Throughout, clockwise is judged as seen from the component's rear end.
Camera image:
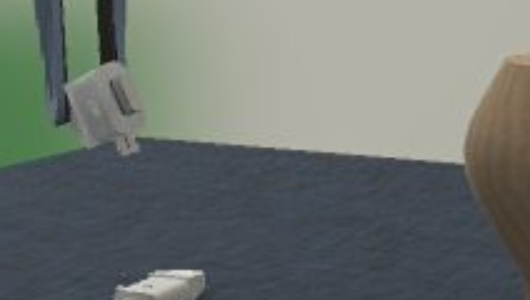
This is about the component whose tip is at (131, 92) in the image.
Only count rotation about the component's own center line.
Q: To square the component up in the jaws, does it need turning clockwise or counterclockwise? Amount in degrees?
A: Counterclockwise, 20°
